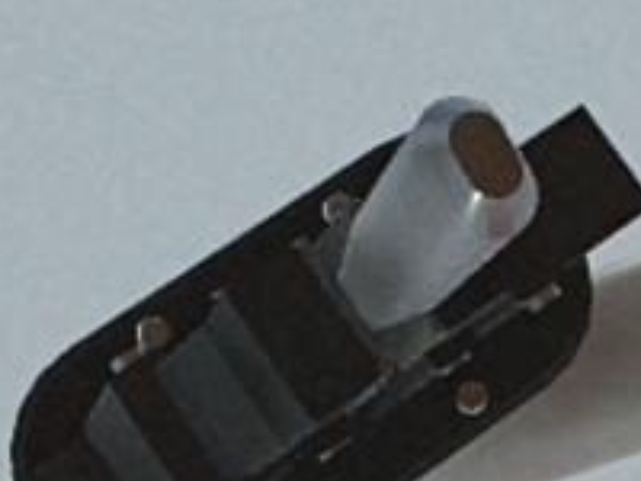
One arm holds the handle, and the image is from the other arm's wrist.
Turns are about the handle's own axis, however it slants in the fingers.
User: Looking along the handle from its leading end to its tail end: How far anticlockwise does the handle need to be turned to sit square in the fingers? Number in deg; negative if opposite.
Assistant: +6
